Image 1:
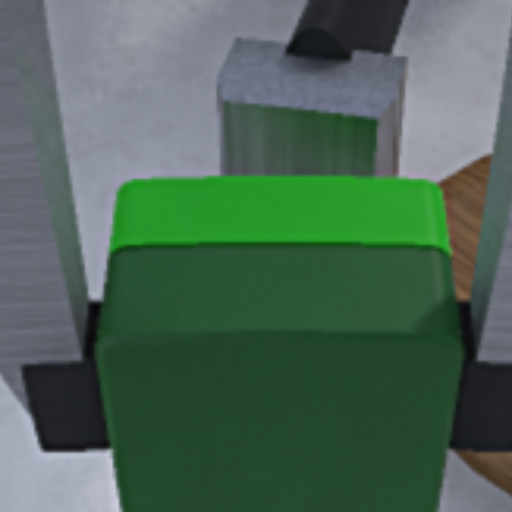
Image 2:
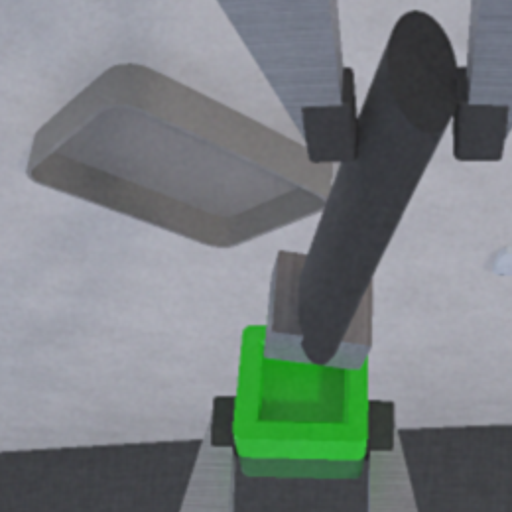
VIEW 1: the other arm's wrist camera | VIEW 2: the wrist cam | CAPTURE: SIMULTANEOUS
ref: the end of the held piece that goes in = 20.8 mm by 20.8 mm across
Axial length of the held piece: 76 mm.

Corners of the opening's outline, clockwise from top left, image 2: (262, 343), (346, 345), (344, 420), (257, 418)
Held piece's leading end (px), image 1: (299, 168)
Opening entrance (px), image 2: (302, 381)
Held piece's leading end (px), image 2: (311, 328)
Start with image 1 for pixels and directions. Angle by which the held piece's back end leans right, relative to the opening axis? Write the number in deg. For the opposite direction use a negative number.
12
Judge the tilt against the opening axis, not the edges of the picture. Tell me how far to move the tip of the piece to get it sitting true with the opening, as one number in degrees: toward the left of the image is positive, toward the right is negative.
-12°
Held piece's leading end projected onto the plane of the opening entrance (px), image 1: (301, 294)
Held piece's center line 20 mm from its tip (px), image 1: (330, 85)
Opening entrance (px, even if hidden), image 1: (279, 294)
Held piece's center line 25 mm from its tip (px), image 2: (338, 262)
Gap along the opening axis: 23.8 mm
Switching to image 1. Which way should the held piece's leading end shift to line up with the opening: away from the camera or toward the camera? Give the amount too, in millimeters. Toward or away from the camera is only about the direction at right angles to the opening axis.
Toward, 0.1 mm
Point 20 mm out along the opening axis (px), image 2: (301, 337)
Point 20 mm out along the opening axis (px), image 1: (279, 186)
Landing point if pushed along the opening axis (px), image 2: (311, 380)
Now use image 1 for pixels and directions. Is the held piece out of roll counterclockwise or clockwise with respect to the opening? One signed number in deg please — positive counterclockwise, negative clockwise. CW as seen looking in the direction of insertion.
0
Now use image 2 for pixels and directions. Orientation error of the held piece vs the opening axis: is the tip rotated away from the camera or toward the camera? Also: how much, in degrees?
Away, 1°
